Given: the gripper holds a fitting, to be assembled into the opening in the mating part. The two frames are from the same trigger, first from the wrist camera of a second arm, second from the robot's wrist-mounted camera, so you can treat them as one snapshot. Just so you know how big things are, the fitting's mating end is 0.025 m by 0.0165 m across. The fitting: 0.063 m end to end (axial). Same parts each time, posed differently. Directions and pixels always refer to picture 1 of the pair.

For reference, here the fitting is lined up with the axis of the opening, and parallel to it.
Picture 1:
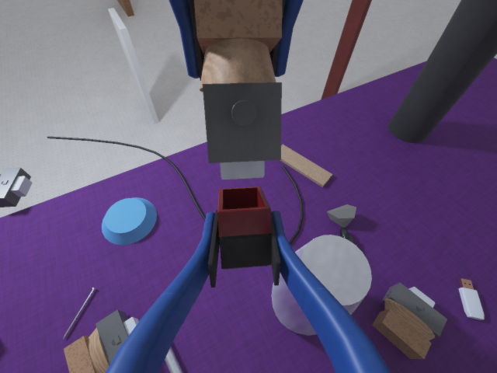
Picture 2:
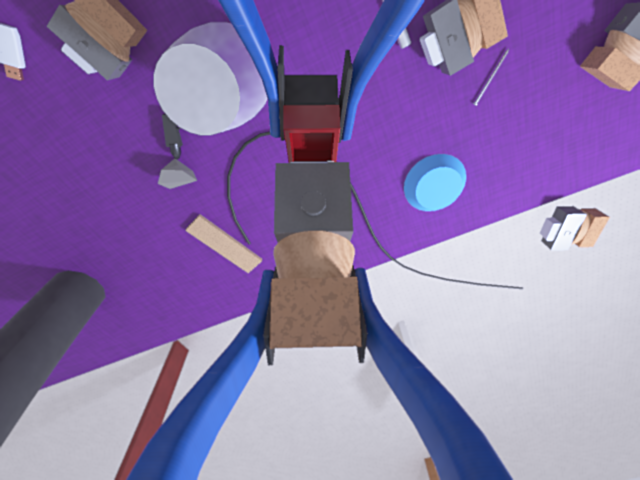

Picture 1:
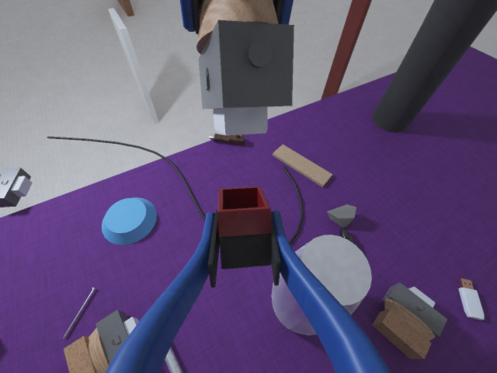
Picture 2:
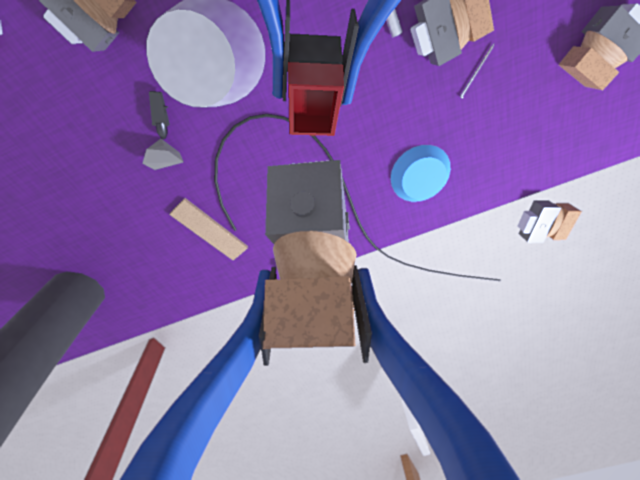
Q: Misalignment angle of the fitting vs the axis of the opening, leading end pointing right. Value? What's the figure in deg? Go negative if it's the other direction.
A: 0

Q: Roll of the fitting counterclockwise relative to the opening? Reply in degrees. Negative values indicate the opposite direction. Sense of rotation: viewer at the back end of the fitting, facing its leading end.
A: +11

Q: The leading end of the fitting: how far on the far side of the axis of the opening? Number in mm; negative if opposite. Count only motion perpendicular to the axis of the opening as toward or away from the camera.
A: +4

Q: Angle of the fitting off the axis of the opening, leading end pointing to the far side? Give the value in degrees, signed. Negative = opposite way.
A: 0

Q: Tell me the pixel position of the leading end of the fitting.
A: (238, 131)

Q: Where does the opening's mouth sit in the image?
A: (241, 197)
